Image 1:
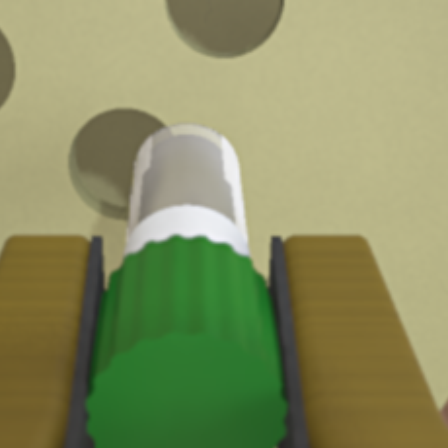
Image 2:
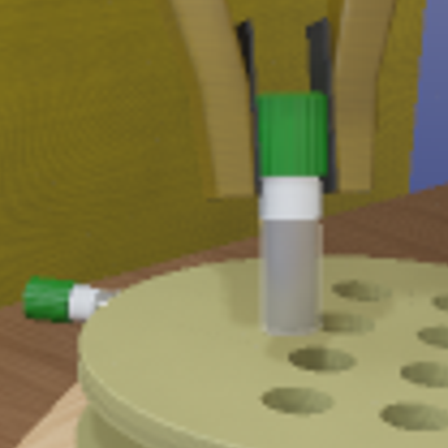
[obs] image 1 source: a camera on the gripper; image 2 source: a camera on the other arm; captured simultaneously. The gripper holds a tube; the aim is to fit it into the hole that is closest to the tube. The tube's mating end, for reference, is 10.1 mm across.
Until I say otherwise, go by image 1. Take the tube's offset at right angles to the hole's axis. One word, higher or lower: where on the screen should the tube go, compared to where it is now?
lower

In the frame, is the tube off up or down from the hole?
up

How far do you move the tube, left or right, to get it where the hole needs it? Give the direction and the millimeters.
6.4 mm left

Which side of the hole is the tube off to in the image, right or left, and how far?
Right, 6.4 mm

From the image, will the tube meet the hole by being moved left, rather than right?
Yes

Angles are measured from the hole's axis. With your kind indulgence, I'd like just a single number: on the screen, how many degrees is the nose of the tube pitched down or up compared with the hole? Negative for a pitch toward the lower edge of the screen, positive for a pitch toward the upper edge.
+10°
